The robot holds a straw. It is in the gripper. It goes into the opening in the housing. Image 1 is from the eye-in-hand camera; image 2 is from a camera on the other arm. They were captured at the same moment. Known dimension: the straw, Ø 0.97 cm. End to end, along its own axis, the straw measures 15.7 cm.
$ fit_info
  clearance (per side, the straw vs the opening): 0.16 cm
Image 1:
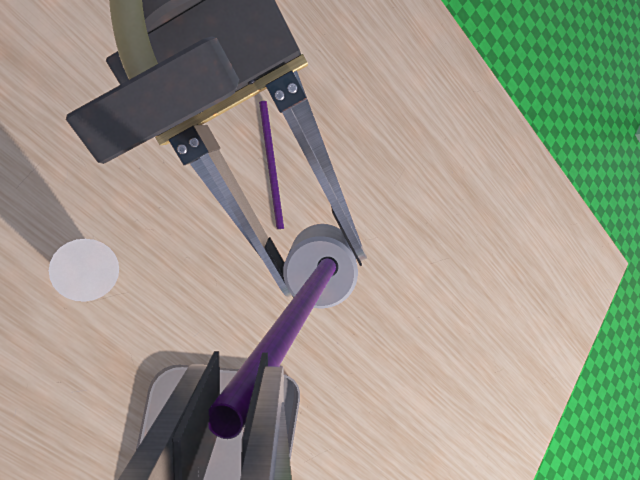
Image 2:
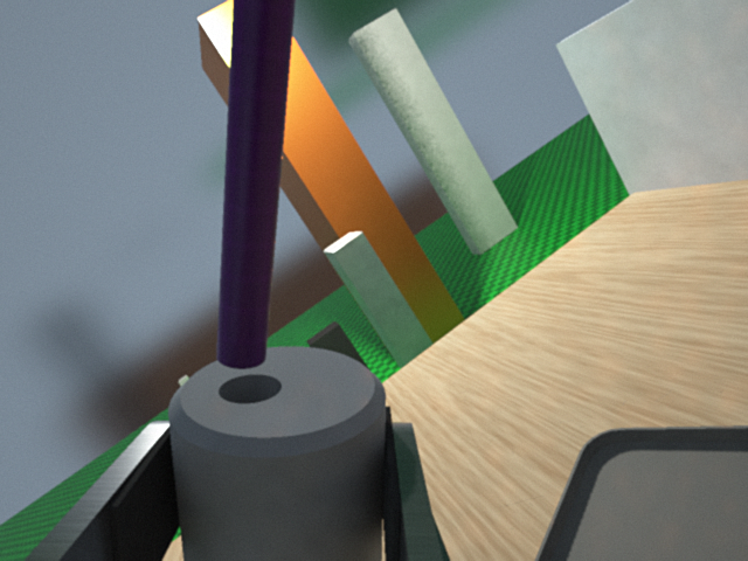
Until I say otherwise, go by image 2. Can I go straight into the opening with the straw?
Not yet. Tilt the straw's tail end 6° left and 6° farther from the camera, pivoting on its tip. Shift the straw 1 mm right and 2 mm farther from the camera. Then push it straight in.
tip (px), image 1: [327, 266]
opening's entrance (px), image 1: [327, 266]
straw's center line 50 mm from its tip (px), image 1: [310, 292]
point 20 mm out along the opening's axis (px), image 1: [327, 276]
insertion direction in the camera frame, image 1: [0.03, -0.20, 0.98]
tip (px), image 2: [241, 356]
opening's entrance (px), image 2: [250, 388]
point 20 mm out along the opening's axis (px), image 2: [245, 297]
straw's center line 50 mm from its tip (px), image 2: [258, 96]
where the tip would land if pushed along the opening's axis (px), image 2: [243, 392]
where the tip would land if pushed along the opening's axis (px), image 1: [327, 263]
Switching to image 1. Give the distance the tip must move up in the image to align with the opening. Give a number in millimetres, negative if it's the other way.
-2
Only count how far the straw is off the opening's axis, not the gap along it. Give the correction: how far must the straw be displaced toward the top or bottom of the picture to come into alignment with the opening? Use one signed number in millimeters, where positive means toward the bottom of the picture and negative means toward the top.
+2 mm
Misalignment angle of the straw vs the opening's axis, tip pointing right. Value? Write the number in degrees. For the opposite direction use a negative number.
8
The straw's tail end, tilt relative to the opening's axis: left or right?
left
